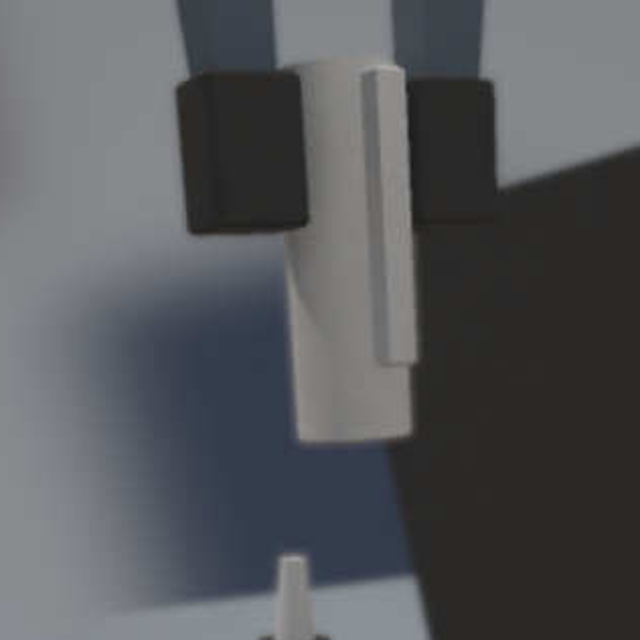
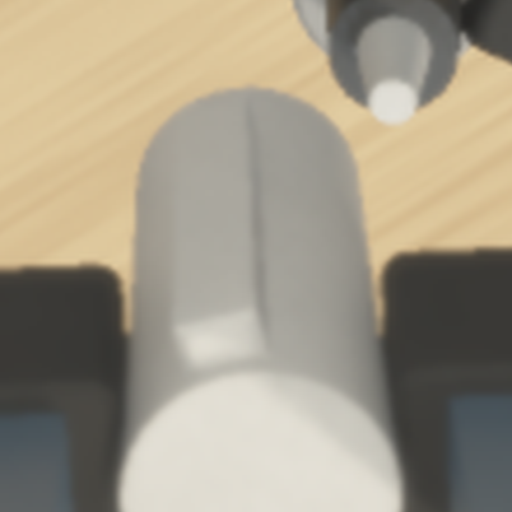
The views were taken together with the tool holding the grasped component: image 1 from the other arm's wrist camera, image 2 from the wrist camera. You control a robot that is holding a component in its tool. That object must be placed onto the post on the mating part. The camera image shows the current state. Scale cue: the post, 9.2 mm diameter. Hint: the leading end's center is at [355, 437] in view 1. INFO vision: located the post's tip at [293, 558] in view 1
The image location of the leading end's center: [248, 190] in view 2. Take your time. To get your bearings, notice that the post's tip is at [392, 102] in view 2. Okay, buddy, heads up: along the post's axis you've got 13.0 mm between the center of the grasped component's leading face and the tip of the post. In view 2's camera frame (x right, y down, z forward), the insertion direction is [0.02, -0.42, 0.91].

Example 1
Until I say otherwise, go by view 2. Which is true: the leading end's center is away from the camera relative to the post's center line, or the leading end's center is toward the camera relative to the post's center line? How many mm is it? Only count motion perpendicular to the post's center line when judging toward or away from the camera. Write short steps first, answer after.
View 2: leading end at [248, 190], post at [392, 102]
View 1: leading end at [355, 437], post at [293, 558]
Let g be the gap along the axis, d the offset away from view 2's camera, and s the offset to the right in view 2
s ≈ -8.1 mm
In view 2 it looks 5.0 mm out along the axis: 0.35 g + 0.94 d + 0.06 s = 5.0
In view 1 it looks 13.3 mm out along the axis: 0.99 g + 0.11 d - 0.04 s = 13.3
Solving: g = 13.0 mm, d = 1.0 mm
=> away, 1.0 mm
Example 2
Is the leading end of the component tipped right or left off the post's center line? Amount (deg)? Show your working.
Leading end at [248, 190]
30 mm back along its center line: [258, 425]
If it were straight, that would be at [218, 428]
The difference has a component of 39.3 px right
At about 21.04 px/mm, that's 39.3 / 21.04 = 1.9 mm
Its back end leans asin(1.9 / 30) = 4° that way, so its leading end points left
=> left, 4°
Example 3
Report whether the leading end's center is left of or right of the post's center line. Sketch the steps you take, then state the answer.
Leading end at [248, 190], post at [392, 102]
Gap along the axis ≈ 13.0 mm
Pushed straight on, it lands at [258, 109]
Its miss has a component of 133.6 px left
Scale that way ≈ 16.59 px/mm
Offset = 133.6 / 16.59 = 8.1 mm
=> left
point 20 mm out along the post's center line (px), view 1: [290, 372]
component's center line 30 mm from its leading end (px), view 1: [339, 147]
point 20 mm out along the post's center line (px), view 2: [391, 231]
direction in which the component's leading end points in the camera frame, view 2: [-0.04, -0.41, 0.91]
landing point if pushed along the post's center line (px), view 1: [355, 553]
